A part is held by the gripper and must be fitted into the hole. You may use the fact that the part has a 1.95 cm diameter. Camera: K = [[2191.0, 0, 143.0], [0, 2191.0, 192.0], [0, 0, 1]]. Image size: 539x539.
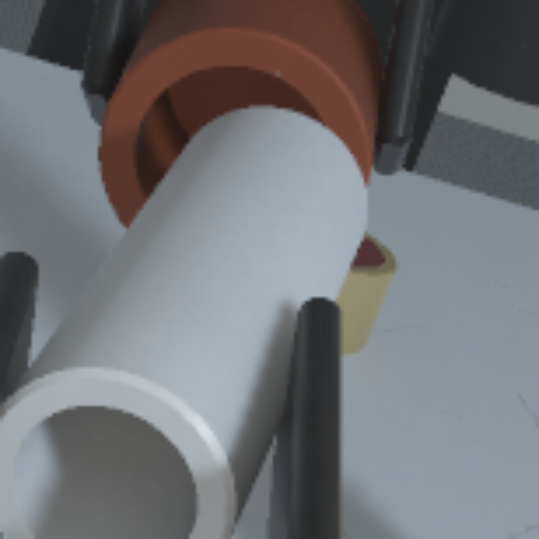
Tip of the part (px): (269, 201)
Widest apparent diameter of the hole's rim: 199 px
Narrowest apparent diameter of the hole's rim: 184 px
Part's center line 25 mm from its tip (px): (211, 303)
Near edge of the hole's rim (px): (257, 69)
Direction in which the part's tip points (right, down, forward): [0.25, -0.35, 0.90]
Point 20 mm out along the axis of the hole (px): (209, 237)
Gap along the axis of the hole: 8 mm
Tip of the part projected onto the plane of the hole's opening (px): (275, 173)
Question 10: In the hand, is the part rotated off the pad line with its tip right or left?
Right
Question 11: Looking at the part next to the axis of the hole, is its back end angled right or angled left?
Left
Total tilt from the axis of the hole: 6°
